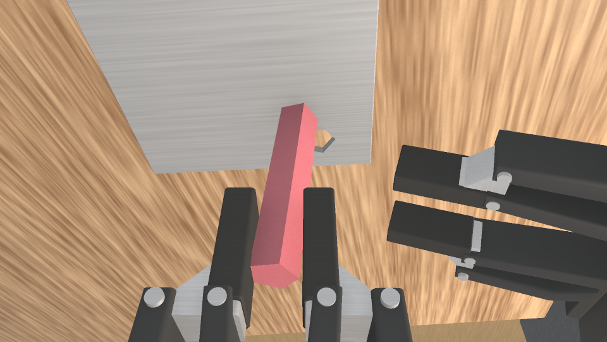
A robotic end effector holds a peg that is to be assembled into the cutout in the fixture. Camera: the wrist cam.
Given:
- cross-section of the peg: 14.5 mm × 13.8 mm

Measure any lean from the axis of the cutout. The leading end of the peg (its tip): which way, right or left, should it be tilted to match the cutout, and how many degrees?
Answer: Left, 5°

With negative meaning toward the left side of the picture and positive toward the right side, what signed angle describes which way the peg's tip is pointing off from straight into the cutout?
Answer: +5°

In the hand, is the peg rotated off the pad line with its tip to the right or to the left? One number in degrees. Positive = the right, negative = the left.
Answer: +5

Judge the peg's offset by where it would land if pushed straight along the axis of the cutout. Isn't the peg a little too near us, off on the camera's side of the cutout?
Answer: Yes

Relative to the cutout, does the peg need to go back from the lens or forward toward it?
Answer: Back from the lens, 15.7 mm.

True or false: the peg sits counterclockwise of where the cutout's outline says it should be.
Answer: False.

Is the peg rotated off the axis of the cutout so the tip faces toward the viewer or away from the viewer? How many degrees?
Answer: 0°

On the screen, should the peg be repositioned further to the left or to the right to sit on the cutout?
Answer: It should be repositioned further to the right.

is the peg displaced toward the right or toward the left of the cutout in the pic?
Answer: toward the left
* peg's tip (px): (298, 117)
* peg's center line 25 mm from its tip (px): (290, 165)
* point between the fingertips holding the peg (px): (280, 205)
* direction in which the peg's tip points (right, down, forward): [0.10, -0.73, 0.67]
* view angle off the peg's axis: 42°
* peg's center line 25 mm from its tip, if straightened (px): (296, 165)
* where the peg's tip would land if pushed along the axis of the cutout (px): (298, 111)
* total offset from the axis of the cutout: 17.3 mm
